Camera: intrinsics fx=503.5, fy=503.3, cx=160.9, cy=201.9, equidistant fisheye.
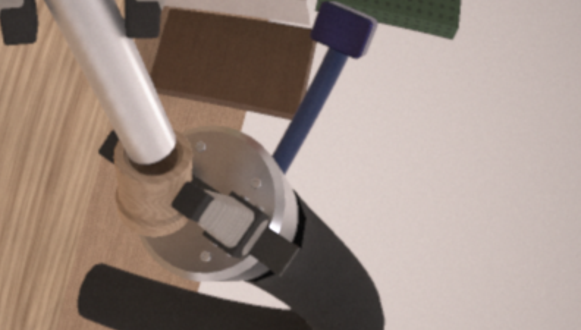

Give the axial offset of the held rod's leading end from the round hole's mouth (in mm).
2.3

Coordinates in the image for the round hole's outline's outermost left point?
(127, 153)

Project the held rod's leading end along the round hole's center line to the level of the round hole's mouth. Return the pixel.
(153, 152)

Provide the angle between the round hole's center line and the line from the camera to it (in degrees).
41

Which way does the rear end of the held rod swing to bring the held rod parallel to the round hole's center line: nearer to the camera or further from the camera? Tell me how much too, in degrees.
4° nearer

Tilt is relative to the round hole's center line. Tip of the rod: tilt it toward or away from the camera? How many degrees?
Away, 4°

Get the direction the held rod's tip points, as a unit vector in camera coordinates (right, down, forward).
[0.32, 0.59, 0.74]

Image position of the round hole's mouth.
(153, 152)

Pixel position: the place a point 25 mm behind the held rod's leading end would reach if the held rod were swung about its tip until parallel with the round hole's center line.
(151, 95)

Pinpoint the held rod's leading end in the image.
(153, 148)

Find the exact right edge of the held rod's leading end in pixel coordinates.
(171, 143)

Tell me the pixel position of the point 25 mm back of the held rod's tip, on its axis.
(127, 95)

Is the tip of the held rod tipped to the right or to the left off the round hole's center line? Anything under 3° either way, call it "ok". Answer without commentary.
right

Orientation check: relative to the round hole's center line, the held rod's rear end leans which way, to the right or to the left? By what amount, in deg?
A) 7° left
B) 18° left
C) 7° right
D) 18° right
B

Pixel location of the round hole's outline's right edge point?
(178, 151)
